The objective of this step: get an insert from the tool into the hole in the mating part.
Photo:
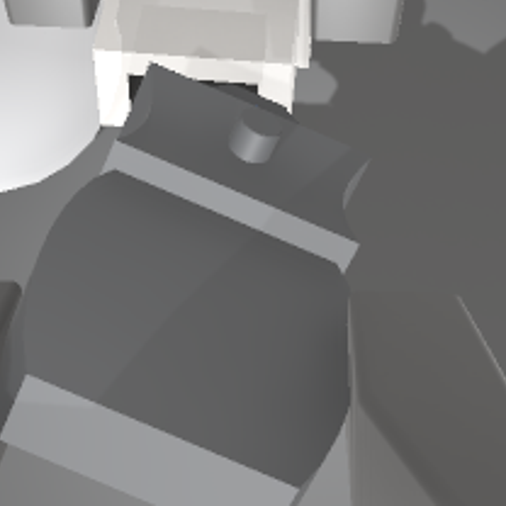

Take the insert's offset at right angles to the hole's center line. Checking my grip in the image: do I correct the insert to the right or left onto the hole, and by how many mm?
Left, 7 mm
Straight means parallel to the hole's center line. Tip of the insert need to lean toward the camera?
Yes
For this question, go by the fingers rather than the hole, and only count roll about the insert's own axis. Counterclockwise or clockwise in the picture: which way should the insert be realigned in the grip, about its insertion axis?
counterclockwise
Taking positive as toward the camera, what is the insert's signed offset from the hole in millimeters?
+3 mm
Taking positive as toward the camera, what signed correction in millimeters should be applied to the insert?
-3 mm
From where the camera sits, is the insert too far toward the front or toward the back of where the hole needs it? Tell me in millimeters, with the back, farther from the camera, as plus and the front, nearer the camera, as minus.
-3 mm
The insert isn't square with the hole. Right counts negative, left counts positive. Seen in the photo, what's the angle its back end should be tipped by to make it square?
-6°
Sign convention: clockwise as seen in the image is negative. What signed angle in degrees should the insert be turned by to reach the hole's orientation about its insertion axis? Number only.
19
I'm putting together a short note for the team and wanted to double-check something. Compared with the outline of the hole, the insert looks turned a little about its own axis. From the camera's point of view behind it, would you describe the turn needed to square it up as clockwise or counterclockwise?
Counterclockwise
